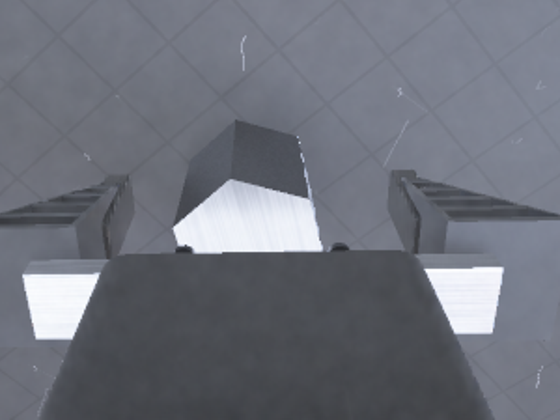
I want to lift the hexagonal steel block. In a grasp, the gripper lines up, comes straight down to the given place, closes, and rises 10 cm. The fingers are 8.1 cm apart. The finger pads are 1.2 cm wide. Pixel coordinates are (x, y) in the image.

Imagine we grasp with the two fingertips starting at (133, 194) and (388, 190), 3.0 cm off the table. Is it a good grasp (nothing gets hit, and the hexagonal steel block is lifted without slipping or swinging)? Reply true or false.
true
